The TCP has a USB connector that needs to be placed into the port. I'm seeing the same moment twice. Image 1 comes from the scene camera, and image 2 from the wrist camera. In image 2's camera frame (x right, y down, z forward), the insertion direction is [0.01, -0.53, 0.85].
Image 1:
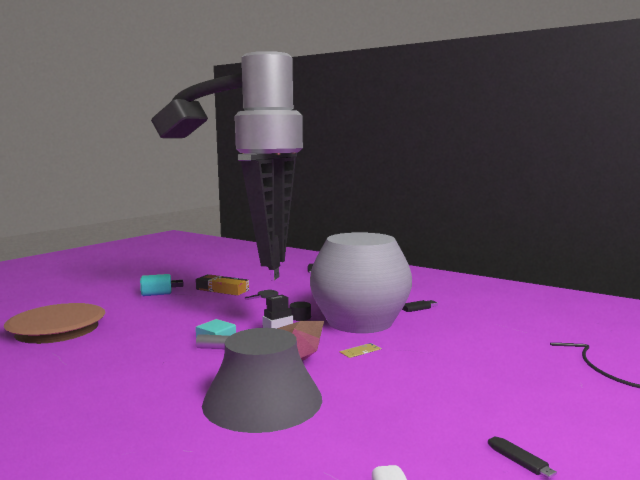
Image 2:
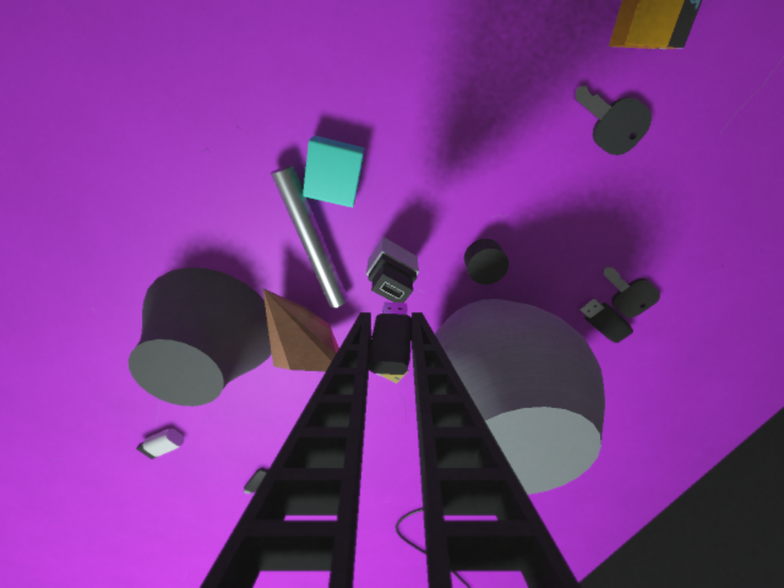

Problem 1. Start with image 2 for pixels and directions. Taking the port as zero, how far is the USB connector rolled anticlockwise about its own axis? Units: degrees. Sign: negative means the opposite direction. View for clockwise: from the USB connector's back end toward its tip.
32.0
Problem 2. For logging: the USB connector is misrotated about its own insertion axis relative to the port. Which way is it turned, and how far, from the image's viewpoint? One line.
counterclockwise 32.0 degrees
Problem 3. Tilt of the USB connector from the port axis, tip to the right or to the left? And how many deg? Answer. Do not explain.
right, 4.2°
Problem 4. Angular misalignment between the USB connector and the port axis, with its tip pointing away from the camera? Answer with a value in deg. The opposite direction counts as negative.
0.3
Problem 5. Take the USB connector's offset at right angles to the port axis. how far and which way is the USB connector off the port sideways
2 mm right
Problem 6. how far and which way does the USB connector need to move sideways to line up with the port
2 mm left
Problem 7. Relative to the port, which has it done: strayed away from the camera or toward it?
toward
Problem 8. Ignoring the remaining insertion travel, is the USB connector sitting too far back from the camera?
No.
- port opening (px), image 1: [277, 297]
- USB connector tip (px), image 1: [275, 278]
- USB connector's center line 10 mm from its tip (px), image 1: [274, 269]
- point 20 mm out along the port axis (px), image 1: [276, 279]
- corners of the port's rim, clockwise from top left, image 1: [270, 297], [281, 295], [283, 296], [273, 299]
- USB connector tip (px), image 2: [395, 306]
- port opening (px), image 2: [392, 290]
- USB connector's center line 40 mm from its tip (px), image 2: [388, 359]
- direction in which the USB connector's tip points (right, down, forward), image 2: [0.08, -0.52, 0.85]
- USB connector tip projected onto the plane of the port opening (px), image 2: [395, 286]
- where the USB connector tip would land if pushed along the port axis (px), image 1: [275, 296]
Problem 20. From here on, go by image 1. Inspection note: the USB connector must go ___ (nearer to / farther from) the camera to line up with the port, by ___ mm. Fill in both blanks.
Nearer to, 3 mm
